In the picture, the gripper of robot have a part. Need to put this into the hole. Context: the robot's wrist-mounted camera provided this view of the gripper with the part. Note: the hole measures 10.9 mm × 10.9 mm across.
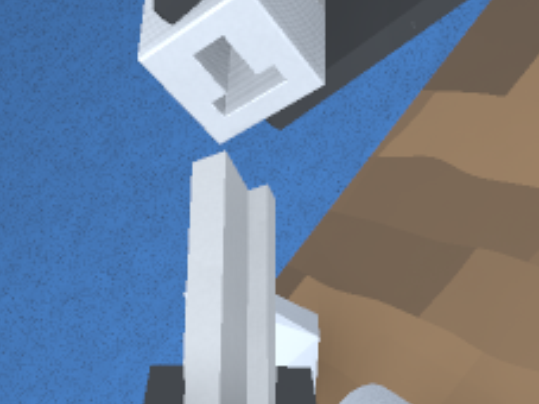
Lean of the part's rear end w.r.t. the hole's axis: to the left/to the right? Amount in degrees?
2° right
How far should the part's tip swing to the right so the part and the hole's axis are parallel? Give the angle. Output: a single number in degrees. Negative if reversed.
2
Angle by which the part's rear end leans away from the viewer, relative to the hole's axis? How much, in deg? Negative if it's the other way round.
-2
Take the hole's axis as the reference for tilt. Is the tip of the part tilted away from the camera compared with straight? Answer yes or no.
yes
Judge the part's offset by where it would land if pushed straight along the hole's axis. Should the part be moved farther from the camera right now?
No
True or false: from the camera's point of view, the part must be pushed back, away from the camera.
False
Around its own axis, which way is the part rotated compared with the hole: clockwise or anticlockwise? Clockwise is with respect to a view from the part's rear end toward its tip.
clockwise
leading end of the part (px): (225, 183)
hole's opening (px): (231, 74)
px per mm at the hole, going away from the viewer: 6.0
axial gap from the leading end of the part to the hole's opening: 14.6 mm
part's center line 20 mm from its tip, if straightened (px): (217, 300)
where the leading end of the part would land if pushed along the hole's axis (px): (230, 107)
